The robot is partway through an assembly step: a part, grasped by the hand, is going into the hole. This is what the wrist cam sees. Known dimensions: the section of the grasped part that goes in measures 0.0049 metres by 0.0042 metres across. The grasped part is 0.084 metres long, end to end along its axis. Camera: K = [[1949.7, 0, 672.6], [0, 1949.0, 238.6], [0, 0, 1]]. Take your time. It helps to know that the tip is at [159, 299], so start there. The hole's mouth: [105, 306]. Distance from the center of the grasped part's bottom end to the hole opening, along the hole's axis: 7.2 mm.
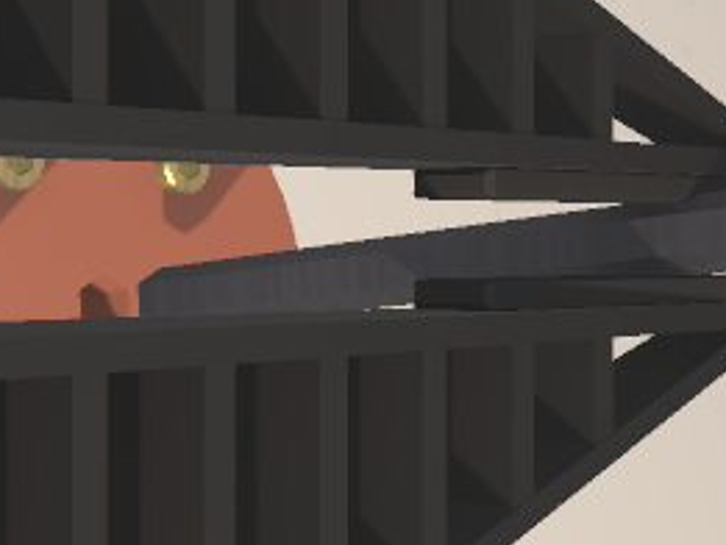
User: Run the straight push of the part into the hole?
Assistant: Yes. It's lined up and straight, so push it straight in.
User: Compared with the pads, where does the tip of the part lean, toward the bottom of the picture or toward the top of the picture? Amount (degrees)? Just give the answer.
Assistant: Down, 5°
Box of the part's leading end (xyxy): [135, 270, 182, 328]
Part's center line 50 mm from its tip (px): [658, 239]
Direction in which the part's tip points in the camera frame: [-0.78, 0.09, 0.62]
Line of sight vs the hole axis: 35°
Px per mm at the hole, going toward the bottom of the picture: 12.5
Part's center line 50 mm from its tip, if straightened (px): [658, 239]
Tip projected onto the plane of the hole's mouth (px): [103, 306]
